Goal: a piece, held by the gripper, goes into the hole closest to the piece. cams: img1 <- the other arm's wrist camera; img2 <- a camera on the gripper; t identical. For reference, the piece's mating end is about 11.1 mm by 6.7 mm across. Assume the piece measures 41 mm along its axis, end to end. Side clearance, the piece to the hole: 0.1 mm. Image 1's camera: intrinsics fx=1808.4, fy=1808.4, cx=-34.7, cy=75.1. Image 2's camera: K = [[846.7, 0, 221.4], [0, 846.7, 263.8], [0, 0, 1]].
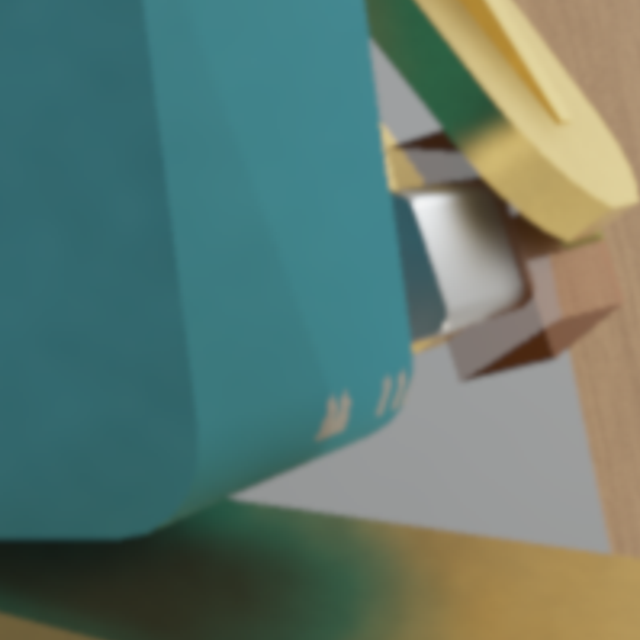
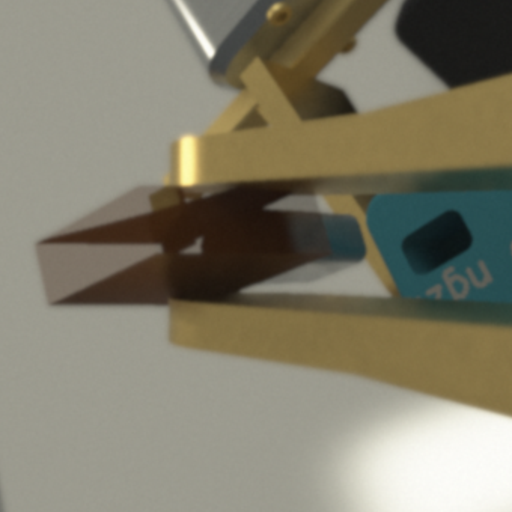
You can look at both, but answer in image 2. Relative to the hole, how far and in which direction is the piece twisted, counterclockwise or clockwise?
It's twisted 10° clockwise.
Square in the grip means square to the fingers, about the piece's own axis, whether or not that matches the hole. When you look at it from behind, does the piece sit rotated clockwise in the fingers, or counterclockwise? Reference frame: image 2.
counterclockwise
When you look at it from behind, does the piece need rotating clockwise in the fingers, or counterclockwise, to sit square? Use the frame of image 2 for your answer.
clockwise
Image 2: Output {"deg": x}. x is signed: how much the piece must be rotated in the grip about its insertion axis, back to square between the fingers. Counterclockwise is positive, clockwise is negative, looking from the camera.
{"deg": -20}
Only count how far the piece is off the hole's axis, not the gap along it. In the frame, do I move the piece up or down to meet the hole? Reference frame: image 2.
up
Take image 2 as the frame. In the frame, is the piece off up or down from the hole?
down
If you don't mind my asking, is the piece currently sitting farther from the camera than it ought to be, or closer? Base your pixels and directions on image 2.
farther
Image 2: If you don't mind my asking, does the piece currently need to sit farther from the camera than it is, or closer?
closer
